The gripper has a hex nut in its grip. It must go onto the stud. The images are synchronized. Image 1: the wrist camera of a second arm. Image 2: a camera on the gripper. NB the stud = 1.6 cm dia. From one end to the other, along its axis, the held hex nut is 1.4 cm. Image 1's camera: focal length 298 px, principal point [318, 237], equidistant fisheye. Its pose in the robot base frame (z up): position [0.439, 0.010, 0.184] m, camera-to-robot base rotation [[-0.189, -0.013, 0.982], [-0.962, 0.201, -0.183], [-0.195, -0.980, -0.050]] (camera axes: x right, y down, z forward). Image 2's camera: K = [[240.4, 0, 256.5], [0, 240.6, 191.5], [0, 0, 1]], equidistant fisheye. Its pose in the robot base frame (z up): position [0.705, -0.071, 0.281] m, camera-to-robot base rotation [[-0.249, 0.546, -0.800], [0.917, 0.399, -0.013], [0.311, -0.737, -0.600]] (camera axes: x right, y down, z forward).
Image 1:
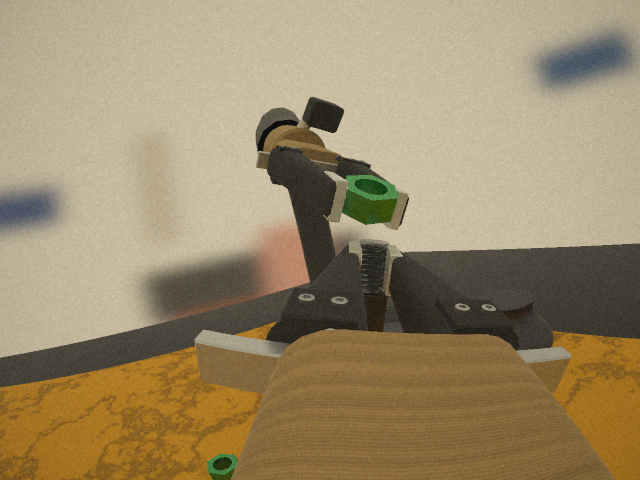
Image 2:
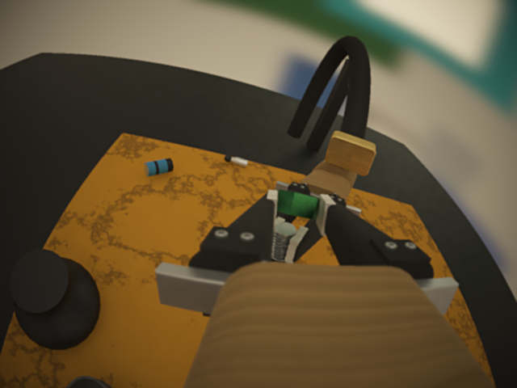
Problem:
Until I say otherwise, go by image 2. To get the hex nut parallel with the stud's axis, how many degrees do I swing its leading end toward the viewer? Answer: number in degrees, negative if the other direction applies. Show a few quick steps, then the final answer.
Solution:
If it were straight, the hex nut would be seen about 58° from end-on
It's seen about 87° from end-on
Its tail end leans 87 - 58 = 29° away from the viewer, so its leading end points toward the viewer
Answer: -29
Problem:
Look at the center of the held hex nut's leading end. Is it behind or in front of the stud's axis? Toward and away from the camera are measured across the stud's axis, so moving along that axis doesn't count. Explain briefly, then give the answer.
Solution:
Image 2: leading end at [295, 215], stud at [285, 228]
Image 1: leading end at [365, 209], stud at [374, 241]
Let g be the gap along the axis, d the offset away from image 2's camera, and s the offset to the right in image 2
s ≈ 4.6 mm
In image 2 it looks 9.7 mm out along the axis: 0.81 g + 0.59 d - 0.01 s = 9.7
In image 1 it looks 15.6 mm out along the axis: 0.99 g - 0.11 d - 0.04 s = 15.6
Solving: g = 15.4 mm, d = -4.7 mm
Answer: in front
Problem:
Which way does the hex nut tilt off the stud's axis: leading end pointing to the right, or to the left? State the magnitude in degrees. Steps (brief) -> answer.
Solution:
Leading end at [295, 215]
10 mm back along its center line: [299, 200]
If it were straight, that would be at [298, 201]
The difference has a component of 0.4 px to the right
At about 1.56 px/mm, that's 0.4 / 1.56 = 0.3 mm
Its tail end leans asin(0.3 / 10) = 2° that way, so its leading end points to the left
Answer: left, 2°
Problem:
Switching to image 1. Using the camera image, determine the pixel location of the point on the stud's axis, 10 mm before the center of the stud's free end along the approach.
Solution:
[376, 221]
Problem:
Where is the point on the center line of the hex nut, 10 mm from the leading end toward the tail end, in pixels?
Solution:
[369, 192]
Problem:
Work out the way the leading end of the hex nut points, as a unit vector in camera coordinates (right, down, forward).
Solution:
[-0.13, 0.80, 0.59]
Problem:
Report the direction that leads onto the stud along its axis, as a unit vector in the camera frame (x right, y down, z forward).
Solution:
[-0.07, 0.99, 0.12]
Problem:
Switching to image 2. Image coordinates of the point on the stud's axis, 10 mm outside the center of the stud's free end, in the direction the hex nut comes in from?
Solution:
[288, 216]
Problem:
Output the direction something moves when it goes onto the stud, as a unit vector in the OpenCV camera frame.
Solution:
[-0.11, 0.87, 0.48]
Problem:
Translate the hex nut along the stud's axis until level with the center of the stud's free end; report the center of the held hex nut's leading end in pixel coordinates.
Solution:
[291, 233]
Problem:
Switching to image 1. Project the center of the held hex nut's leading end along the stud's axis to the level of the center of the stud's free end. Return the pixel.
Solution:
[363, 239]
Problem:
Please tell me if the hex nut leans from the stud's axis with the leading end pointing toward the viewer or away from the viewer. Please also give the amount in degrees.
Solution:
away, 28°
